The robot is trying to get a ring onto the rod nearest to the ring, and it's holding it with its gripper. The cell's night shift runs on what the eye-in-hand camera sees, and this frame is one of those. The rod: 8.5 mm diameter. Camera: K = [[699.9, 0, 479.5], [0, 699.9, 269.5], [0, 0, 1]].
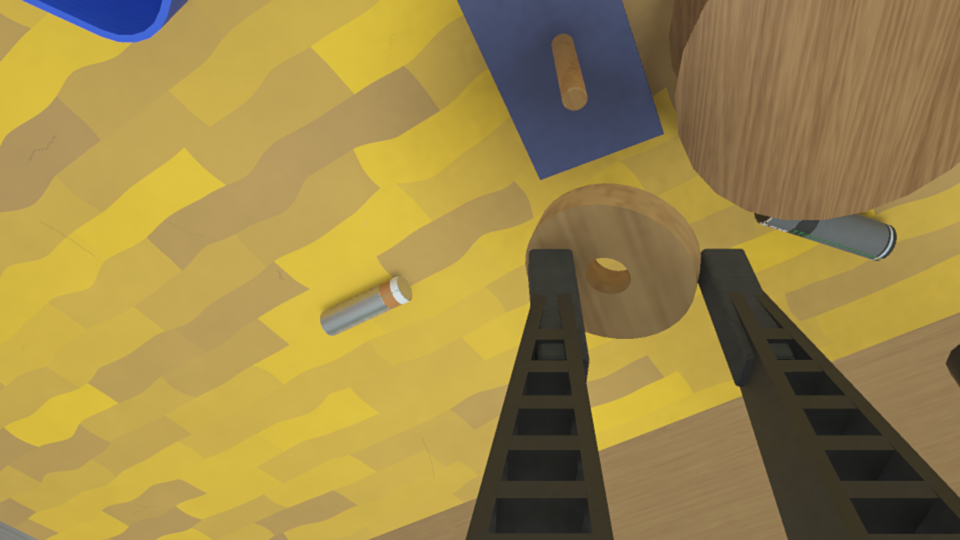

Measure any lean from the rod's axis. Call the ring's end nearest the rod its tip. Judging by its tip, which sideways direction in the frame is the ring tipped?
Right

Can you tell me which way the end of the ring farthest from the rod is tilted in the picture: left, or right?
Left

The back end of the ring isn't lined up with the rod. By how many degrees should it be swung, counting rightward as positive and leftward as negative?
+19°

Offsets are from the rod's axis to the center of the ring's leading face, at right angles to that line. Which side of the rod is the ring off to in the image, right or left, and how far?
Right, 1 mm
